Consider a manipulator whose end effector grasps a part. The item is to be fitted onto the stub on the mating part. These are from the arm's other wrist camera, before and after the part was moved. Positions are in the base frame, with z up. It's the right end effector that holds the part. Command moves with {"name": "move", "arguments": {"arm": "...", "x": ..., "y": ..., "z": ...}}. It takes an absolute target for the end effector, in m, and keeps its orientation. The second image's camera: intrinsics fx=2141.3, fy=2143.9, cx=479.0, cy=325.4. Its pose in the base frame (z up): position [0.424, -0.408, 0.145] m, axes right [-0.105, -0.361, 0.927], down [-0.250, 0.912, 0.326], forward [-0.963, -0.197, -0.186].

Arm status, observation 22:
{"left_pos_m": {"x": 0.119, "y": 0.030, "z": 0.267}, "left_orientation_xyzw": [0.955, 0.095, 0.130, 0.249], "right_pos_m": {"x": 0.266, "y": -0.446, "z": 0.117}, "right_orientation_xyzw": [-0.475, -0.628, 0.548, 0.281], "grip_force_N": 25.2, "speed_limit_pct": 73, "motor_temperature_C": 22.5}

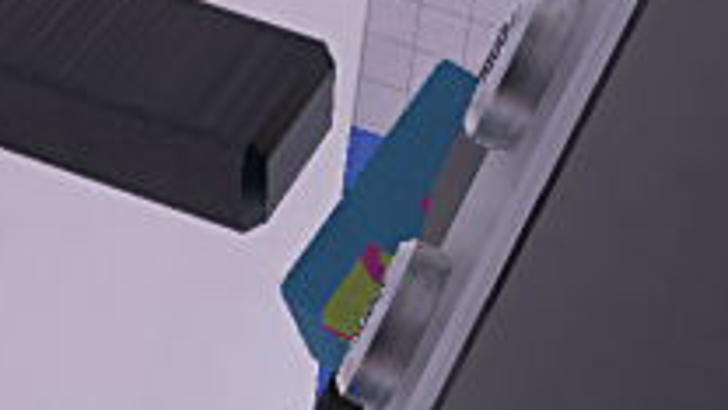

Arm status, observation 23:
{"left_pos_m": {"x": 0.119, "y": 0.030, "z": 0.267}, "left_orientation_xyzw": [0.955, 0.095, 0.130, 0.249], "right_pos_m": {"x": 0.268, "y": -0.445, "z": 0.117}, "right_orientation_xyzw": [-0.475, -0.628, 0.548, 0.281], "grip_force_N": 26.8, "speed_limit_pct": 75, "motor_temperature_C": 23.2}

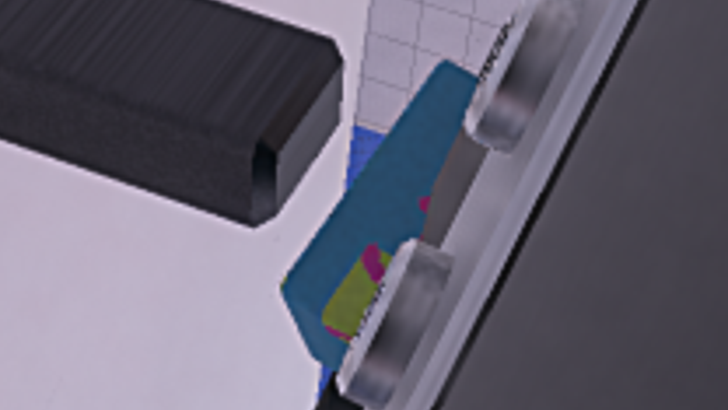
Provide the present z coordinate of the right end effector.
0.117 m
